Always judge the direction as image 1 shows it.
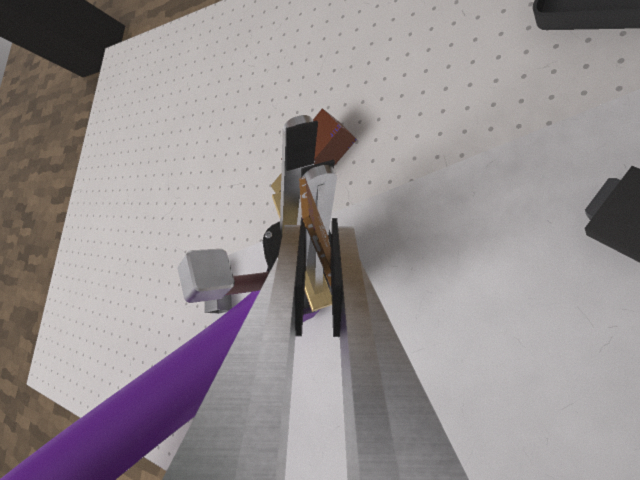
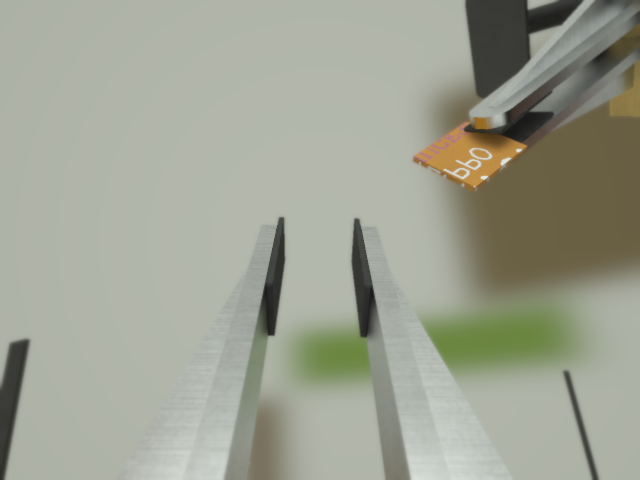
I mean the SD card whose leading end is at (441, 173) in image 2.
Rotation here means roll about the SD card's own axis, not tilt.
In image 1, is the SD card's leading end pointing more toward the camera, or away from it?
away
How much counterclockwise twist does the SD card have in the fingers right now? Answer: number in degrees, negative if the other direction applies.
20.7
